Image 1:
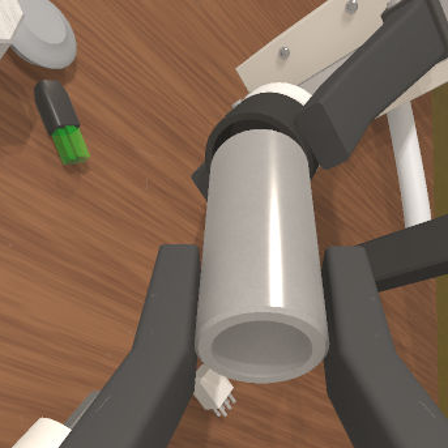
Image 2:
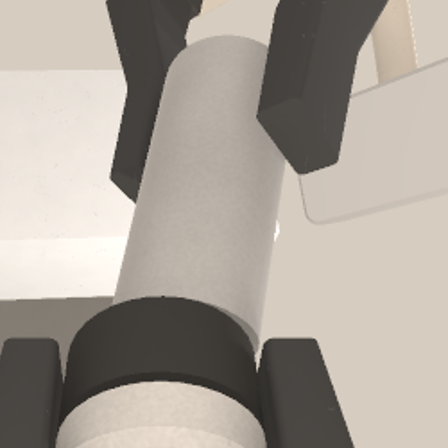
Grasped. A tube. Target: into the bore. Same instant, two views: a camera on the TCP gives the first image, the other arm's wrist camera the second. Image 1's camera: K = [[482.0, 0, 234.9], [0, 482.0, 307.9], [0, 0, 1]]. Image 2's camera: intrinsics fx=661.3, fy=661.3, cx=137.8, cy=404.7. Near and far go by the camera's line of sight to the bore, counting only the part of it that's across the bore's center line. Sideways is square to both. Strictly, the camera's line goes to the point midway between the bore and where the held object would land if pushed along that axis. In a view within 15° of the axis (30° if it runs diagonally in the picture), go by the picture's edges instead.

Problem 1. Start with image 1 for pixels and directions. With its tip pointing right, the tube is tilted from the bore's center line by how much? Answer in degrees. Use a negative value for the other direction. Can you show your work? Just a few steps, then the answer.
Tip at (259, 173)
50 mm back along its center line: (260, 312)
If it were straight, that would be at (183, 274)
The difference has a component of 84.7 px right
At about 4.62 px/mm, that's 84.7 / 4.62 = 18.3 mm
Its rear end leans asin(18.3 / 50) = 21° that way, so its tip points left
=> -21

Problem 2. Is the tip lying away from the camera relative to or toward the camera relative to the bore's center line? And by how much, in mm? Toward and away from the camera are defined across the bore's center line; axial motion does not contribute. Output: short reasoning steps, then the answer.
Image 1: tip at (259, 173), bore at (255, 167)
Image 2: tip at (182, 336), bore at (160, 366)
Let g be the gap along the axis, d the offset away from image 1's camera, and s the offset to the right in image 1
s ≈ 2.0 mm
In image 1 it looks 0.6 mm out along the axis: 0.51 g + 0.86 d - 0.01 s = 0.6
In image 2 it looks 5.4 mm out along the axis: 0.72 g + 0.27 d + 0.64 s = 5.4
Solving: g = 7.0 mm, d = -3.4 mm
=> Toward, 3.4 mm
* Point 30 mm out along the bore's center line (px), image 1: (216, 216)
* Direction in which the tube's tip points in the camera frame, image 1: [0.02, -0.78, 0.62]
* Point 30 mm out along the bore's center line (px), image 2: (161, 261)
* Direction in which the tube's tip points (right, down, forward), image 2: [-0.19, 0.92, -0.35]
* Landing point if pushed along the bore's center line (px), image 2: (183, 364)
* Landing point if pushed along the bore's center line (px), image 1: (266, 163)
